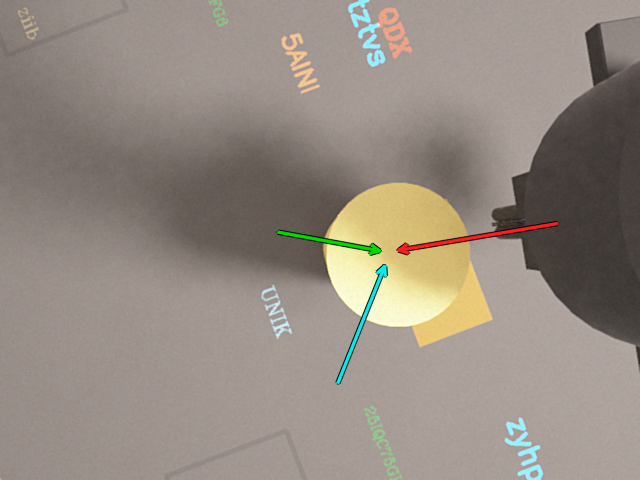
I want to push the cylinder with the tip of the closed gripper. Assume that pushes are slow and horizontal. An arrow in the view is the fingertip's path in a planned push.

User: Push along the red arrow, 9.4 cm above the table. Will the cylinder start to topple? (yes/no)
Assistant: yes

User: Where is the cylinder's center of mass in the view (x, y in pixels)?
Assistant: (373, 250)
